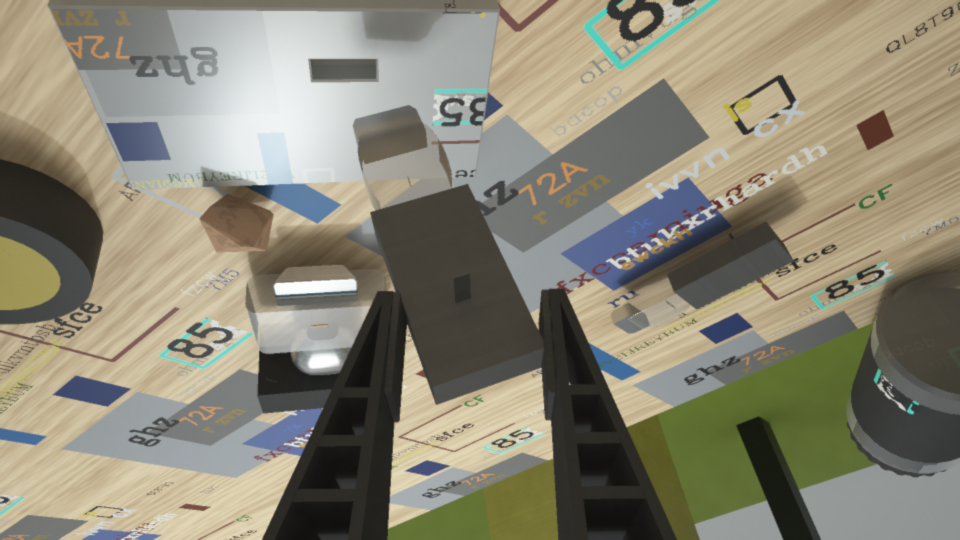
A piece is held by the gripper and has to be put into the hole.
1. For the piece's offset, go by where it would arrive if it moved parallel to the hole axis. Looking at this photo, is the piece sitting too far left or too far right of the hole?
It's sitting too far right.
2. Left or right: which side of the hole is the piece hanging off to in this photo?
right
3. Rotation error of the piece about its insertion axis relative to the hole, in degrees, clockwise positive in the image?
-7
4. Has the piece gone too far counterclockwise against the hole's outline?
Yes
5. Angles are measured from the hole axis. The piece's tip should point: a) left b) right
b
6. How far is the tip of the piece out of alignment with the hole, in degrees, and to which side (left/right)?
12 degrees, left
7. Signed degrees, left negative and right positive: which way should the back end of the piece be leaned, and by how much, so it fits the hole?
-12°
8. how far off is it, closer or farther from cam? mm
farther, 2.8 mm
